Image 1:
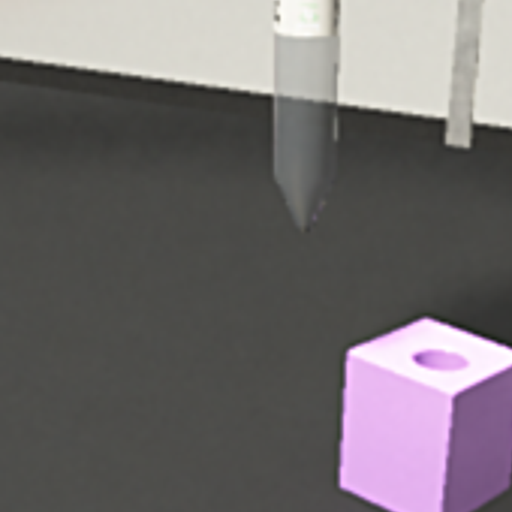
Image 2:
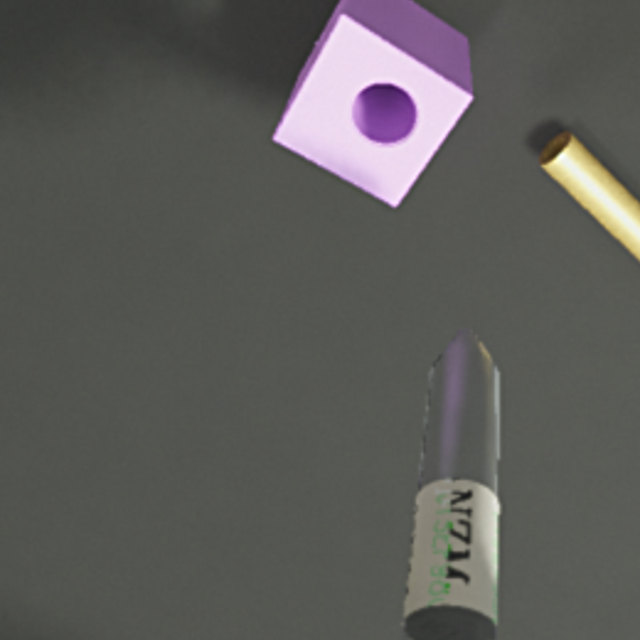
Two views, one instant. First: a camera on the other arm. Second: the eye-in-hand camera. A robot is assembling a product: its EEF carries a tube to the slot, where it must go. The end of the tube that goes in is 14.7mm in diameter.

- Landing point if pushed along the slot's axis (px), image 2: (462, 240)
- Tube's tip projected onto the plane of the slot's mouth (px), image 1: (299, 373)
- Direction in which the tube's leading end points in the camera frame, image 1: [-0.06, 0.91, 0.41]
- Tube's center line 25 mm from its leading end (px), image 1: (305, 125)
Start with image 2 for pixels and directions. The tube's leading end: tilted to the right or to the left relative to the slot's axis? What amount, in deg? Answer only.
Right, 3°
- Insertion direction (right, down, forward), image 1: [-0.09, 0.88, 0.47]
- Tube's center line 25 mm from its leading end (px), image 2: (461, 416)
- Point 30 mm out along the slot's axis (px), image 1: (451, 254)
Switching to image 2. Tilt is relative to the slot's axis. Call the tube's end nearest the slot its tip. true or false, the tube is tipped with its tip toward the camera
true
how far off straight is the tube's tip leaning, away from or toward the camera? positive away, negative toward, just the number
-2°
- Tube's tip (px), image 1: (304, 229)
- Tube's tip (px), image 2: (466, 333)
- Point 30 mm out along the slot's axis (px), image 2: (374, 174)
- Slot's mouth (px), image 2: (384, 115)
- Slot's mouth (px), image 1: (441, 358)
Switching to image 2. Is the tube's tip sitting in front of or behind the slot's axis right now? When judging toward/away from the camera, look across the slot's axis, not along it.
Behind
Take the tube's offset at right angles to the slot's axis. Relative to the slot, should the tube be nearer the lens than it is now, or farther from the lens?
Nearer
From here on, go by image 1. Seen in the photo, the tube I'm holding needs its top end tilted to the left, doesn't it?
No
